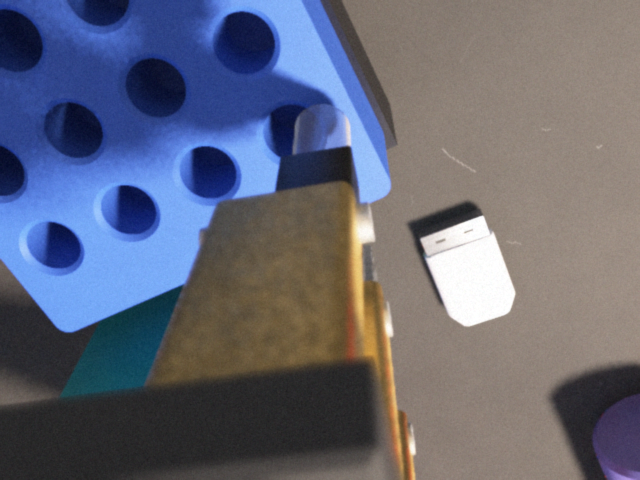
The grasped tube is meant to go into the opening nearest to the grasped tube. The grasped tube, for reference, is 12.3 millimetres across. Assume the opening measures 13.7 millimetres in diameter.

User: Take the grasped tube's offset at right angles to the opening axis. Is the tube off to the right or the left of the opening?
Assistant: It's off to the right.
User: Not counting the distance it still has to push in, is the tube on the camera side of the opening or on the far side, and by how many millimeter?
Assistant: On the camera side, 4.1 mm.
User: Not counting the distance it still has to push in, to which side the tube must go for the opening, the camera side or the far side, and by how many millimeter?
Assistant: To the far side, 4.1 mm.
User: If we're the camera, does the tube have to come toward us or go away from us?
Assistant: away from us
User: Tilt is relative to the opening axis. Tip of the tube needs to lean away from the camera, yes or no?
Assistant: Yes
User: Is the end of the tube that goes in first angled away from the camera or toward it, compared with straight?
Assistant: toward
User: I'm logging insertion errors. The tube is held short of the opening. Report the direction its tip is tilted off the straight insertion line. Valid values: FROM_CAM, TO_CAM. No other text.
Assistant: TO_CAM
